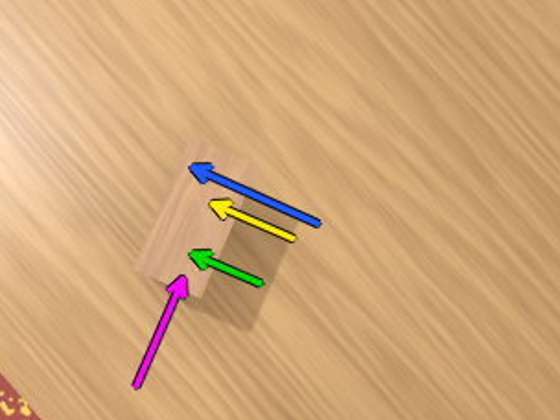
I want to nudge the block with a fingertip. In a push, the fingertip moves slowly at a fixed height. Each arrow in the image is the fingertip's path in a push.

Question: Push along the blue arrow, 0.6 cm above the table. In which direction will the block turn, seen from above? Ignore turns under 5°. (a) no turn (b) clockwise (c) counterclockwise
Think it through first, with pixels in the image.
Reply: The push goes from [317, 223] to [193, 167].
In the image, it goes mostly left.
The center of mass is at [195, 223].
The push's line passes above the center of mass.
Pushing left, above the center of mass, turns it counterclockwise.
Answer: c
